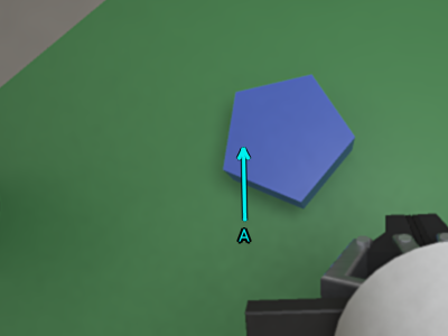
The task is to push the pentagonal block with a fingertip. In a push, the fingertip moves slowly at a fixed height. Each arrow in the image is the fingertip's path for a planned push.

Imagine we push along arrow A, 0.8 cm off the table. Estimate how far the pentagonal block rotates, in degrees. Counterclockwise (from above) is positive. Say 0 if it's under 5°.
-21
